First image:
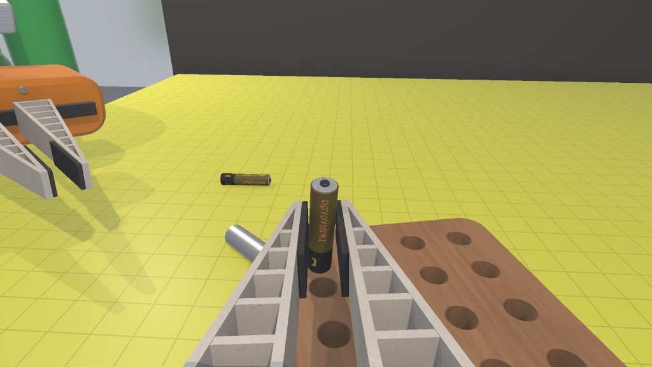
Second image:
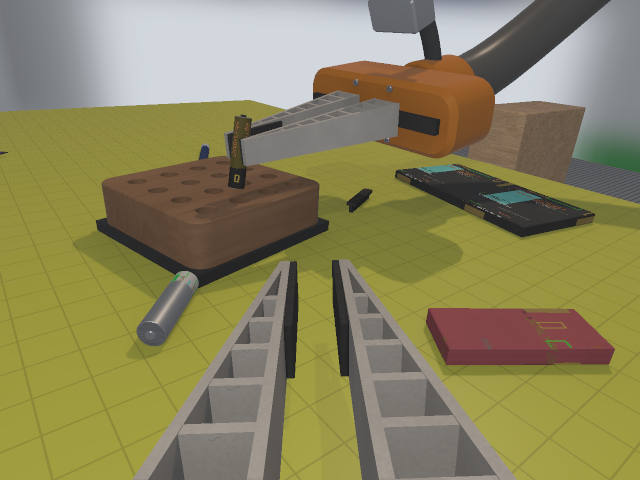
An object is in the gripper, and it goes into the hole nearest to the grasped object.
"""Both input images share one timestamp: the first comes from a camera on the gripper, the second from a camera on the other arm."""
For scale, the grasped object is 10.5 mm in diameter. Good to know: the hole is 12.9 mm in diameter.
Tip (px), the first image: (319, 264)
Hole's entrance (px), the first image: (323, 286)
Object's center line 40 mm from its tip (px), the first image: (324, 193)
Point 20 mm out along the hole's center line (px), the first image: (323, 249)
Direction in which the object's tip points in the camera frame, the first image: [-0.06, 0.81, 0.59]
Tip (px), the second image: (236, 187)
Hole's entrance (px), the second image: (239, 200)
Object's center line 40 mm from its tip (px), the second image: (242, 123)
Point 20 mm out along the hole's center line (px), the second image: (238, 170)
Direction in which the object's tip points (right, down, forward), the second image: [-0.15, 0.95, 0.27]
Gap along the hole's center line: 9.6 mm
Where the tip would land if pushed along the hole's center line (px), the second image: (236, 201)
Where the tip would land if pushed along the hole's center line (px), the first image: (319, 281)
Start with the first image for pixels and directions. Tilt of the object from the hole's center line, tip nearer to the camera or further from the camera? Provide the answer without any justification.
Further
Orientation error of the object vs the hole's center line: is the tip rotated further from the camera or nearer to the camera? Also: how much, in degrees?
Further, 10 degrees
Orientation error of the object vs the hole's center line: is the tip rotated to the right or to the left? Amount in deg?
Left, 3 degrees
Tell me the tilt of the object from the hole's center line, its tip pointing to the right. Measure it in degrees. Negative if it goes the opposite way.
-3
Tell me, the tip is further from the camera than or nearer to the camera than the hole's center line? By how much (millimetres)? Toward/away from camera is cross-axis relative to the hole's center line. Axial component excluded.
Further, 3.2 mm
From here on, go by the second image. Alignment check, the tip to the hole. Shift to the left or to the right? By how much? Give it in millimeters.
Right, 1.8 mm
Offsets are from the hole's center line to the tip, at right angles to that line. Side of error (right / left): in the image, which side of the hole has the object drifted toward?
Left
